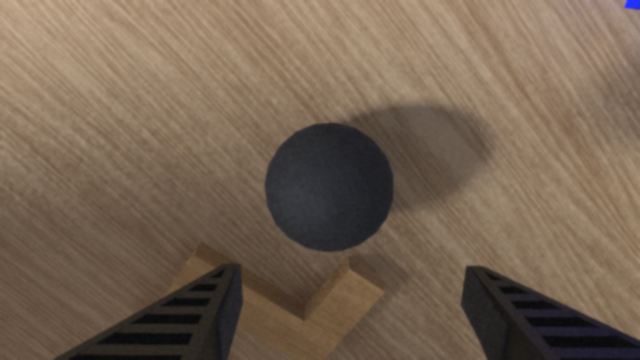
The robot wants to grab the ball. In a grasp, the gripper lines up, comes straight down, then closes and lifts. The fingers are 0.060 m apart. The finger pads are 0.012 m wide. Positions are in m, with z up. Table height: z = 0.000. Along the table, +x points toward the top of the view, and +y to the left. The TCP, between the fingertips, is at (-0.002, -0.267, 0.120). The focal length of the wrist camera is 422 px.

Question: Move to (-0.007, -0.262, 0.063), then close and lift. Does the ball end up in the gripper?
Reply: No
